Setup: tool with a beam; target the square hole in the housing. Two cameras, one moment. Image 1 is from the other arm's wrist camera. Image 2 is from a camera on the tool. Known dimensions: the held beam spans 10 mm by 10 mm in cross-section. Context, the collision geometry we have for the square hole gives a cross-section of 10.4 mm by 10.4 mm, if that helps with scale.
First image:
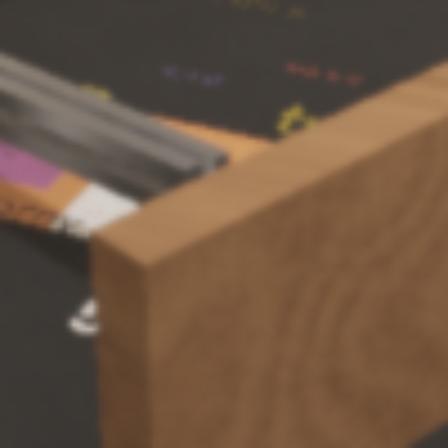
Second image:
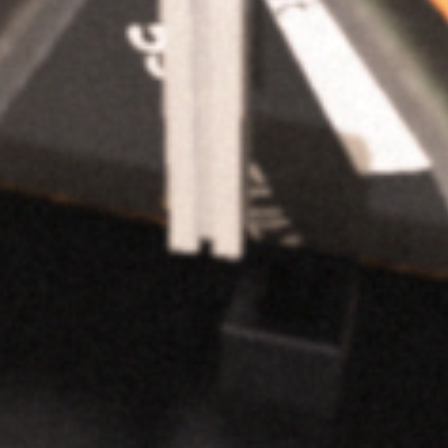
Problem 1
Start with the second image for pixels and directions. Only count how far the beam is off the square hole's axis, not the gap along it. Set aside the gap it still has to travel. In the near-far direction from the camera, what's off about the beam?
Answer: It's too far from the camera.

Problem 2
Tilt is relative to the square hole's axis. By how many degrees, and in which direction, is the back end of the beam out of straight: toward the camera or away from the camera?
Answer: 4°, away from the camera

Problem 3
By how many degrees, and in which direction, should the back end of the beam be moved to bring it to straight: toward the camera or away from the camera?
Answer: 4°, toward the camera

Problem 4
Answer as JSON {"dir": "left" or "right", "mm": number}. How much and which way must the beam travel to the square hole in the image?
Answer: {"dir": "right", "mm": 12.5}

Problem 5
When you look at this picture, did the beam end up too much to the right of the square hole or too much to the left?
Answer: left
